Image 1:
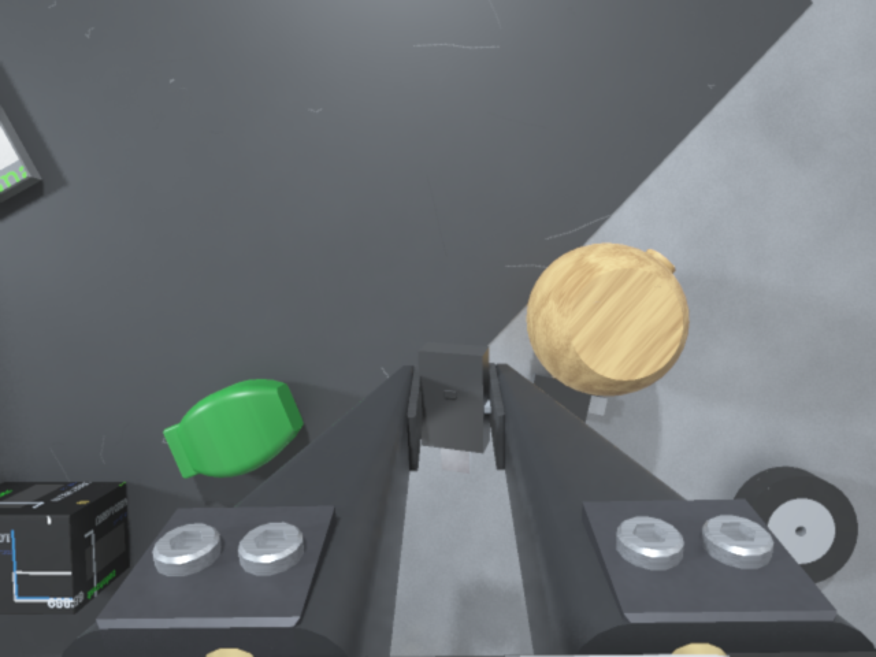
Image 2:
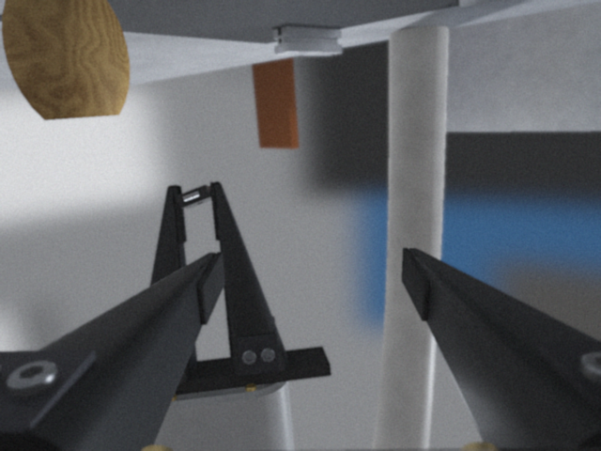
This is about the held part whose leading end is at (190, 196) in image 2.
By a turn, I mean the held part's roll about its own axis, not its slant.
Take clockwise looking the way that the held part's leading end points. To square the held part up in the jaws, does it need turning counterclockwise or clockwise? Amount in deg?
Counterclockwise, 17°
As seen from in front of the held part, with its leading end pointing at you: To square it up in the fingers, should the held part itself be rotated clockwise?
Yes
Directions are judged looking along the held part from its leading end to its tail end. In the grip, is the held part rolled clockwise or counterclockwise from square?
Counterclockwise
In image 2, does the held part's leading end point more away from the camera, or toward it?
Toward
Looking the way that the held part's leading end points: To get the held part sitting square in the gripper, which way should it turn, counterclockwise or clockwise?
Counterclockwise
